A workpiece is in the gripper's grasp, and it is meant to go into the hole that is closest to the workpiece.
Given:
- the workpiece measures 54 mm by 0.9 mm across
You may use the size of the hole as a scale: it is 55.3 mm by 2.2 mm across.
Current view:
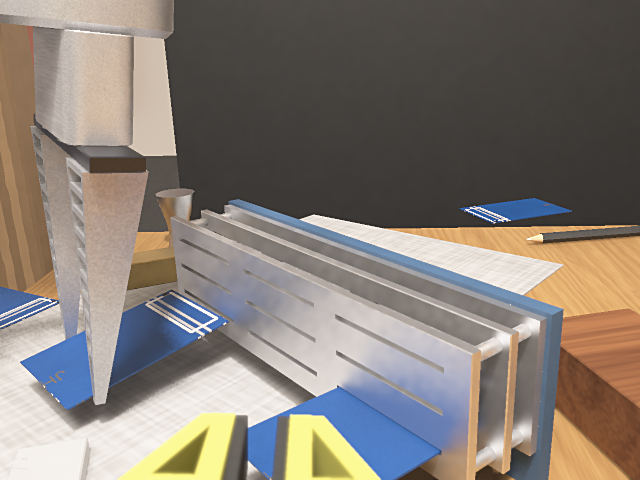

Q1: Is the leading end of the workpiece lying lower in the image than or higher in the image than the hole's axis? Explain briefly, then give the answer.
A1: Tip at [198, 304], hole at [207, 305]
Gap along the axis ≈ 3.1 mm
Pushed straight in, it lands at [204, 303]
Its miss has a component of 2.9 px up in the image
Scale that way ≈ 1.86 px/mm
Offset = 2.9 / 1.86 = 1.6 mm
Final answer: Higher
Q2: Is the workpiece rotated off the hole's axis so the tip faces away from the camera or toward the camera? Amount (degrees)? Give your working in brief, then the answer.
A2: If it were straight, the workpiece would be seen about 67° from end-on
It's seen about 65° from end-on
Its back end leans 67 - 65 = 2° toward the camera, so its tip points away from the camera
Final answer: Away, 2°
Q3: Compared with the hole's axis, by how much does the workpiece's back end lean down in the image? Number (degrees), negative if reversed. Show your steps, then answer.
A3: Tip at [198, 304]
50 mm back along its center line: [114, 347]
If it were straight, that would be at [107, 332]
The difference has a component of 16.7 px down in the image
At about 2.05 px/mm, that's 16.7 / 2.05 = 8.1 mm
Its back end leans asin(8.1 / 50) = 9° that way, so its tip points up in the image
Final answer: 9
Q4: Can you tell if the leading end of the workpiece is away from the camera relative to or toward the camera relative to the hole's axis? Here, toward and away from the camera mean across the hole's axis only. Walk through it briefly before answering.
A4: Tip at [198, 304], hole at [207, 305]
Gap along the axis ≈ 3.1 mm
Pushed straight in, it lands at [204, 303]
Its miss has a component of 2.7 px away from the camera
Scale that way ≈ 0.76 px/mm
Offset = 2.7 / 0.76 = 3.6 mm
Final answer: Away
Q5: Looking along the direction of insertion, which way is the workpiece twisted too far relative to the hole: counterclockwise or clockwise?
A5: clockwise
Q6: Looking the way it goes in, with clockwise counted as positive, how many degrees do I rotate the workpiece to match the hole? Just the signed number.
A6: -3
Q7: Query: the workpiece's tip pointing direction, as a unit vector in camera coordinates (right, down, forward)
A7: [0.71, -0.36, 0.60]
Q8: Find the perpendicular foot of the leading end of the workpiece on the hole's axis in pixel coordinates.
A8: [202, 306]
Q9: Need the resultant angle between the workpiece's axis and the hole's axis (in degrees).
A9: 10°
